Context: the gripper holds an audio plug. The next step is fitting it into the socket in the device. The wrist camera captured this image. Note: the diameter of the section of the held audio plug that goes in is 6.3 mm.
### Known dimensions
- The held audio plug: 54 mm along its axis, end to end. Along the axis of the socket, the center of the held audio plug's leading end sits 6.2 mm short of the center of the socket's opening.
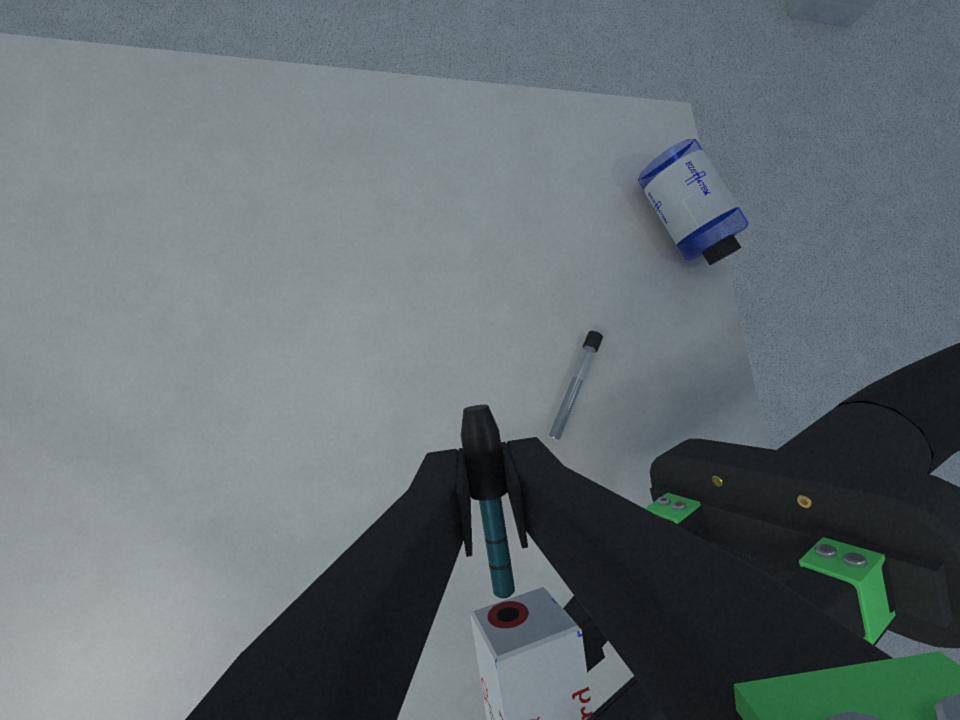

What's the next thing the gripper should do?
It's lined up and straight, so push it straight in.

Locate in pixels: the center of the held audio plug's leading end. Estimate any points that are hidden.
[504, 593]

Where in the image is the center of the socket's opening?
[507, 614]

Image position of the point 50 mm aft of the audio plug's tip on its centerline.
[478, 422]

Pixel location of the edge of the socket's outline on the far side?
[506, 607]

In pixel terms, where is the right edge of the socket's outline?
[519, 612]

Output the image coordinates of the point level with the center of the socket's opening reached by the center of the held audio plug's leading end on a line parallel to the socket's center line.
[507, 614]
